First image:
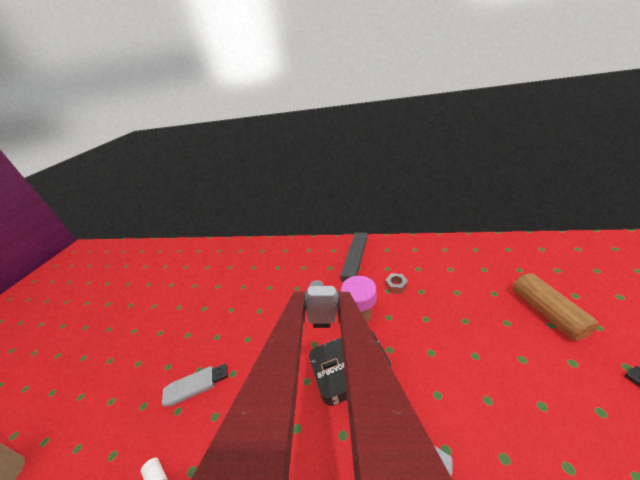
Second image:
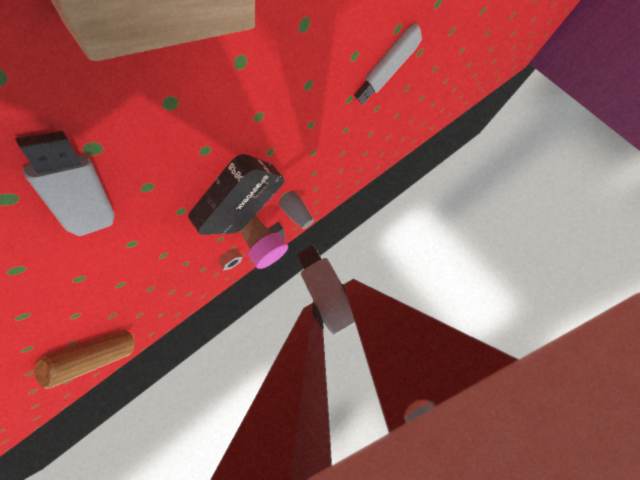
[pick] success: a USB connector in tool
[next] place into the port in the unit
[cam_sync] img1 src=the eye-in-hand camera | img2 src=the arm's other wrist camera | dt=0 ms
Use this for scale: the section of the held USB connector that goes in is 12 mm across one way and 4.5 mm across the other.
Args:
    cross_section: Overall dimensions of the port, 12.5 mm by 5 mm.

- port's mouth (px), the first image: [330, 364]
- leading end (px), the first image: [321, 325]
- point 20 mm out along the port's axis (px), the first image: [326, 350]
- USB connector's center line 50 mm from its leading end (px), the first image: [321, 292]
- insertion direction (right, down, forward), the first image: [0.15, 0.80, 0.58]
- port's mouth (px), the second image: [260, 190]
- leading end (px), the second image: [305, 250]
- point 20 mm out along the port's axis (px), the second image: [277, 212]
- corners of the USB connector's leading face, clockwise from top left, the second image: [296, 254], [313, 244], [315, 246], [298, 256]
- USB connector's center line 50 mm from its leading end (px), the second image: [344, 324]
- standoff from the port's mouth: 51.2 mm
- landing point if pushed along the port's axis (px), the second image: [259, 190]
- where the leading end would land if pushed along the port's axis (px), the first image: [331, 364]
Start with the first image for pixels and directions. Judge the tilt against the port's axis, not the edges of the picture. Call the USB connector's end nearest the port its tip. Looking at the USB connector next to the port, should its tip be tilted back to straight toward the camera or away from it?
Its tip should be tilted back toward the camera.
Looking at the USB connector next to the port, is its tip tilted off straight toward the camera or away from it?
Its tip is tilted off away from the camera.
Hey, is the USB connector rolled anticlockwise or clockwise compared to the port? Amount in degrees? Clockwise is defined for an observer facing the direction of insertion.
clockwise, 19.3°
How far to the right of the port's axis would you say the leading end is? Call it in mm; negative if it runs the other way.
0.8
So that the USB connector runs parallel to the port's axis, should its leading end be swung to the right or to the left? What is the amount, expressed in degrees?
right, 4.7°
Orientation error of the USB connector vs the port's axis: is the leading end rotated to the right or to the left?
left
